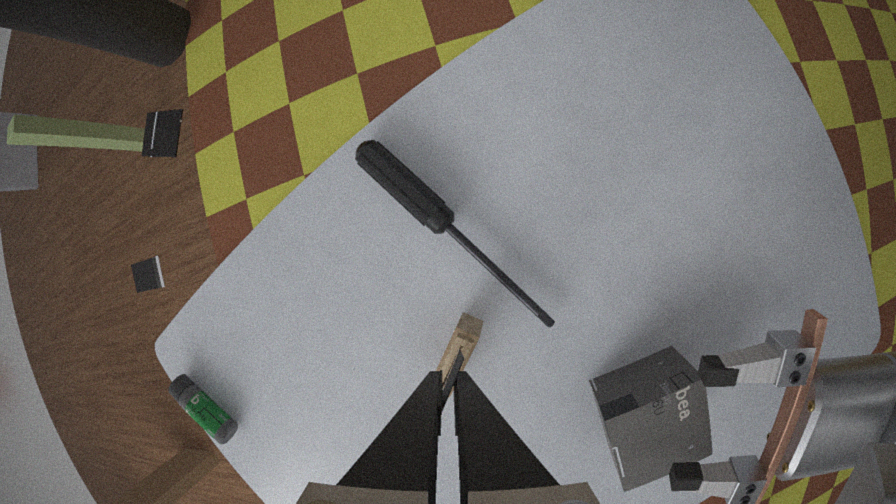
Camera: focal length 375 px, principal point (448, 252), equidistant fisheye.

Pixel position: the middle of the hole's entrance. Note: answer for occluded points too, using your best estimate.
(451, 368)
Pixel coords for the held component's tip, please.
(449, 374)
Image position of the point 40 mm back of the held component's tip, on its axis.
(449, 387)
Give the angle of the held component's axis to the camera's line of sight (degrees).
8°
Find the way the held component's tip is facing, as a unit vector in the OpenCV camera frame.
[0.00, 0.19, 0.98]
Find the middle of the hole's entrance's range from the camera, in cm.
18.8 cm
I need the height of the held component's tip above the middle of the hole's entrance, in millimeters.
6.3 mm
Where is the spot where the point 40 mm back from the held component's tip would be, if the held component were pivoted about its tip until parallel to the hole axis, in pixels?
(432, 418)
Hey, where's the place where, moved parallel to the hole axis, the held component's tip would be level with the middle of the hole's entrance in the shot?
(451, 368)
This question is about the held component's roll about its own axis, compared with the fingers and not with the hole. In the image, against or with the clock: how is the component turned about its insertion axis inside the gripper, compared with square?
with the clock
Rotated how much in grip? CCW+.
-22°
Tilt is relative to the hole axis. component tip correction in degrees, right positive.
3
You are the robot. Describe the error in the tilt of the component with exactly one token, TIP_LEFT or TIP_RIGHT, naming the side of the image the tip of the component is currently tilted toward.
TIP_LEFT
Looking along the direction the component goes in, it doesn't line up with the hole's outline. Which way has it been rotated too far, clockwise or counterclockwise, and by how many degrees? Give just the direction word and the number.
counterclockwise 3
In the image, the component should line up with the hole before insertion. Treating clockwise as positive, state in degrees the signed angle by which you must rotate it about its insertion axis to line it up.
+3°
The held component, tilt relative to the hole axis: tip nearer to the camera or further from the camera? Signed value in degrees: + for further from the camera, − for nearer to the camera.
+21
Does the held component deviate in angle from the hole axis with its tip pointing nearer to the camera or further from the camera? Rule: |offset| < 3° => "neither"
Further
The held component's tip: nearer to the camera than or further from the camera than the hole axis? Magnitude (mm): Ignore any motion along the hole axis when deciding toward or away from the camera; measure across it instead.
Further, 0.1 mm
